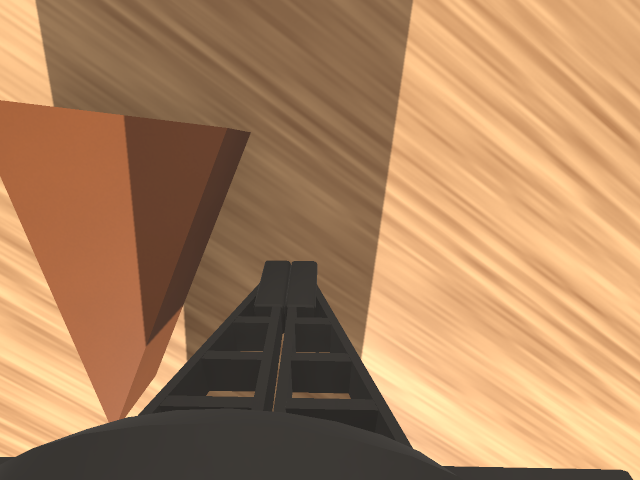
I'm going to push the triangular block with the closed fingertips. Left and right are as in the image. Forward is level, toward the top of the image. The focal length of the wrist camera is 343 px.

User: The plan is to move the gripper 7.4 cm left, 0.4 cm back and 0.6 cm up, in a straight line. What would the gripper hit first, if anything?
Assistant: The triangular block

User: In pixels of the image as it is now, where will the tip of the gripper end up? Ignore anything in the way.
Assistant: (64, 293)
